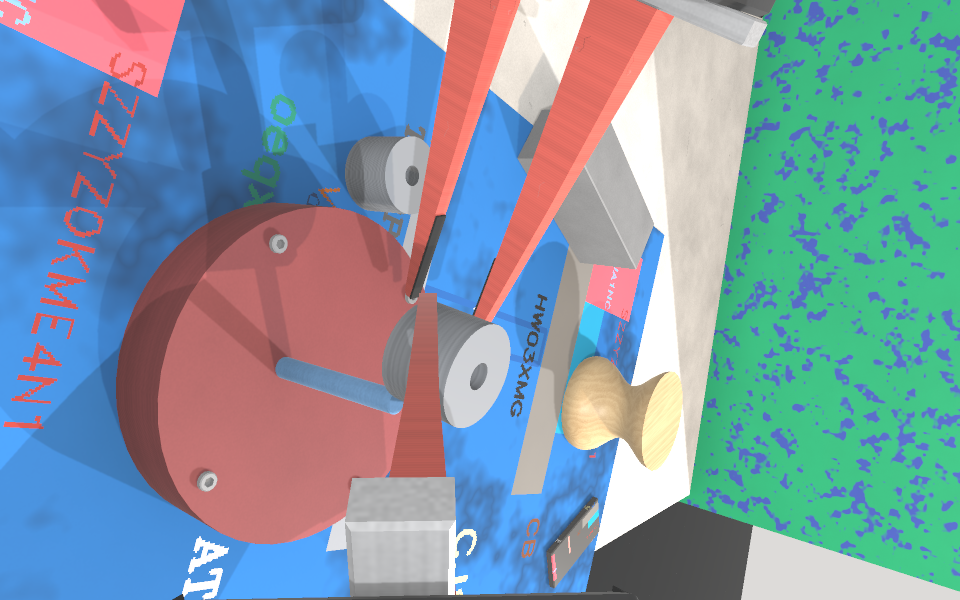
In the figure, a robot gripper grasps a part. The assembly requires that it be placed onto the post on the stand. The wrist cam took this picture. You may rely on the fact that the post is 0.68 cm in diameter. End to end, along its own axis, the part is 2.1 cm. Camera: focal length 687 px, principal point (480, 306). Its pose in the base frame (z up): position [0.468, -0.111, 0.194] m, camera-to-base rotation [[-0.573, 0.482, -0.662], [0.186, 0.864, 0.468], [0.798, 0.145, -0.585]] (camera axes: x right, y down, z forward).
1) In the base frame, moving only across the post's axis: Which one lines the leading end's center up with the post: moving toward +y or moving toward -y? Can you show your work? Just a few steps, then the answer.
Move toward the bottom of the picture ≈ 15.1 mm, along [0.70, 0.72, 0.00]
Move away from the viewer ≈ 0.5 mm, along [-0.72, 0.70, 0.00]
y: 15.1 × 0.72 + 0.5 × 0.7 = 11.2 mm
Answer: +y

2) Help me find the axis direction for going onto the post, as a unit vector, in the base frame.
[0.00, 0.00, -1.00]

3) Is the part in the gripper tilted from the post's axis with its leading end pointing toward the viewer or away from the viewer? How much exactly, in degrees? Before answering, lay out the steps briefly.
Leading end at (417, 349)
20 mm back along its center line: (476, 375)
If it were straight, that would be at (476, 364)
The difference has a component of 3.7 px away from the viewer
At about 2.27 px/mm, that's 3.7 / 2.27 = 1.6 mm
Its tail end leans asin(1.6 / 20) = 5° that way, so its leading end points toward the viewer
Answer: toward, 5°

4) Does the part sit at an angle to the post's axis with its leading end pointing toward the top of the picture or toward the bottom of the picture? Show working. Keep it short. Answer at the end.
Leading end at (417, 349)
20 mm back along its center line: (476, 375)
If it were straight, that would be at (476, 364)
The difference has a component of 10.6 px toward the bottom of the picture
At about 3.95 px/mm, that's 10.6 / 3.95 = 2.7 mm
Its tail end leans asin(2.7 / 20) = 8° that way, so its leading end points toward the top of the picture
Answer: up

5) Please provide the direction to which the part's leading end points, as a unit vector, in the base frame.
[-0.03, -0.15, -0.99]

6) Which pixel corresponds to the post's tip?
(397, 402)

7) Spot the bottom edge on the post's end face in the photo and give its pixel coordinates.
(393, 413)

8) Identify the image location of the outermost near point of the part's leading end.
(387, 340)

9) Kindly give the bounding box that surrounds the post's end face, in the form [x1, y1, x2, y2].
[389, 391, 404, 413]

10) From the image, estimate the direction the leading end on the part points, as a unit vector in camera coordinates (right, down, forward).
[-0.80, -0.29, 0.53]

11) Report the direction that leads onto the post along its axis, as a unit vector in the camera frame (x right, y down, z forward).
[-0.80, -0.15, 0.58]

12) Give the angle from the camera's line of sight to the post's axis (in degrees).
49°

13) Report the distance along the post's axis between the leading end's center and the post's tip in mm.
2.3 mm

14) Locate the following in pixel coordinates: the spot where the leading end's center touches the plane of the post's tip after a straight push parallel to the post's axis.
(411, 348)
